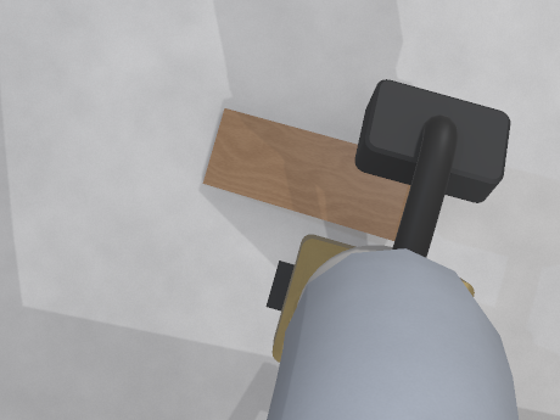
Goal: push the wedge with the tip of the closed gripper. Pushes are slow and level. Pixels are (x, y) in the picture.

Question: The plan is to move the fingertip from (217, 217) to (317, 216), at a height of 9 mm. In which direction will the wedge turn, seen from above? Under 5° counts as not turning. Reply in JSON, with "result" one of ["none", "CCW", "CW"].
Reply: {"result": "none"}
